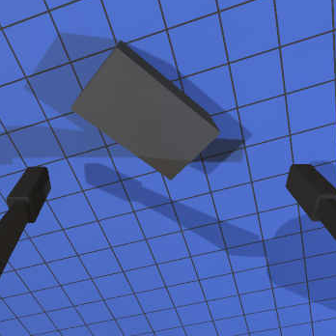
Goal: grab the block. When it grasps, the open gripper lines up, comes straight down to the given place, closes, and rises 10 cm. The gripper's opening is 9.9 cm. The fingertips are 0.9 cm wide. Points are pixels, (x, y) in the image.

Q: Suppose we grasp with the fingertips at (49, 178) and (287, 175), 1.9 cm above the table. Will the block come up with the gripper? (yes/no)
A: no
